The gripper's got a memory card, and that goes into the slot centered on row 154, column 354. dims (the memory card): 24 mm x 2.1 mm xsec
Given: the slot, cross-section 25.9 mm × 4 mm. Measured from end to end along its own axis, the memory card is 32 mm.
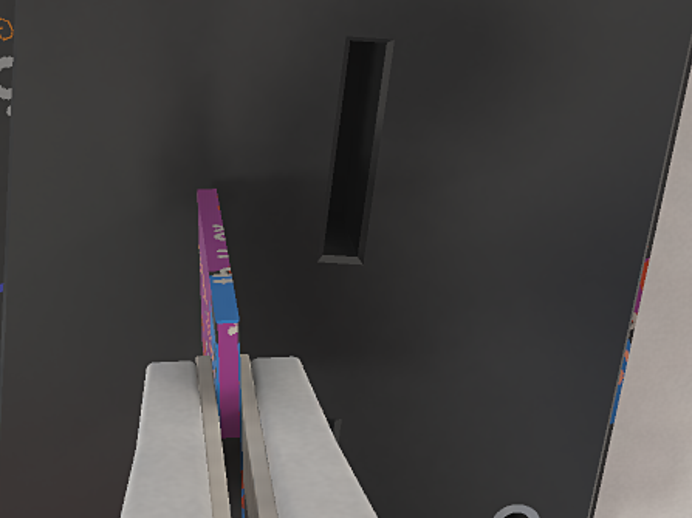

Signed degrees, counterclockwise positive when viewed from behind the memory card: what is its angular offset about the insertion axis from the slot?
+6
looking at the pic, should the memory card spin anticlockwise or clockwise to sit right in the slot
clockwise
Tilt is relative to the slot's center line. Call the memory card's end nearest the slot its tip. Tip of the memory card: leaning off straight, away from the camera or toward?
Away
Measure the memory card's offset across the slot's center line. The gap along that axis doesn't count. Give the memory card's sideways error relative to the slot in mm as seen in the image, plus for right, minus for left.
-19.3 mm
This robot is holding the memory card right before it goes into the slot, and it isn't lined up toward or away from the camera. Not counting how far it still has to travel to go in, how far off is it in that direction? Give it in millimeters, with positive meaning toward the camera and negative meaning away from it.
-10.6 mm
